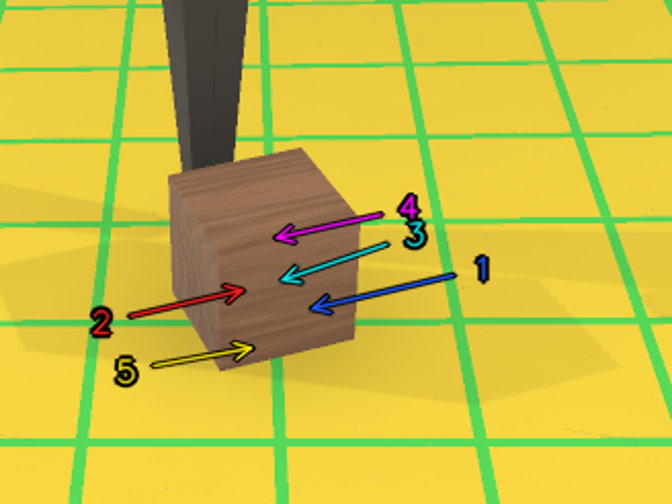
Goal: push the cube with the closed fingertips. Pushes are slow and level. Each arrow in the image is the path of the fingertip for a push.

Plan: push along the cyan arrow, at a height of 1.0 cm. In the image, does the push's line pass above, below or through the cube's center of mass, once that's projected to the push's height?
Through it

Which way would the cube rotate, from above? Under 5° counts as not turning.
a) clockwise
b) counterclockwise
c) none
c
